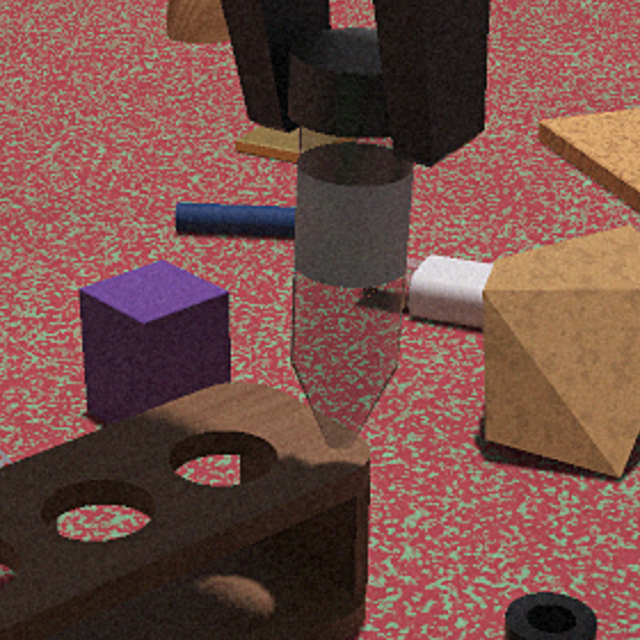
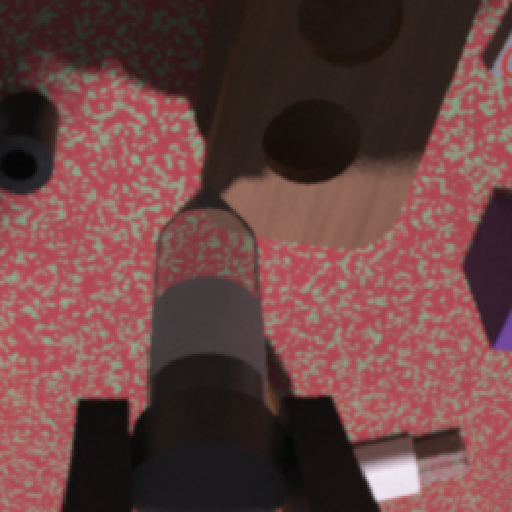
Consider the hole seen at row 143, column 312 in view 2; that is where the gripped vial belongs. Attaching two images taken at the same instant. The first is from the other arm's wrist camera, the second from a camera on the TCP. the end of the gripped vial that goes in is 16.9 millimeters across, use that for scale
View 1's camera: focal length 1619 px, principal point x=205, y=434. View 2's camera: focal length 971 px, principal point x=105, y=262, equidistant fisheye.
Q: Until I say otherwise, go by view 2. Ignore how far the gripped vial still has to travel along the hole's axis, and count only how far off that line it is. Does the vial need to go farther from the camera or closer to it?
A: Closer to the camera, by 2.6 mm.

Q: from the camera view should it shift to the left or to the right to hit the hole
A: to the right

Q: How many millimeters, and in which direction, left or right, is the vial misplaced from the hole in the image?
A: 20.2 mm, left

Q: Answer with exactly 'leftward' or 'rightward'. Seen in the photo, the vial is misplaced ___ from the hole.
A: leftward

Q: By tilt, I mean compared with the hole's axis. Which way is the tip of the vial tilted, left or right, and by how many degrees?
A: Right, 2 degrees
